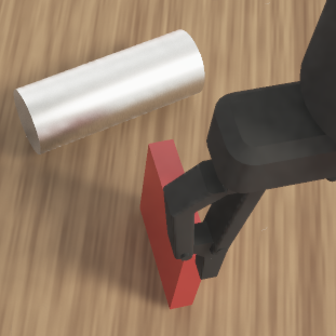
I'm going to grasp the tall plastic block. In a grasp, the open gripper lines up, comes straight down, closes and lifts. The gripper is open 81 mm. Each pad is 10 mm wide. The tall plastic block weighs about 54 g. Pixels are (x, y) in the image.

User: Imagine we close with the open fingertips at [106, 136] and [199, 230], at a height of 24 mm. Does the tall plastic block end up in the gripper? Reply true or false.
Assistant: false
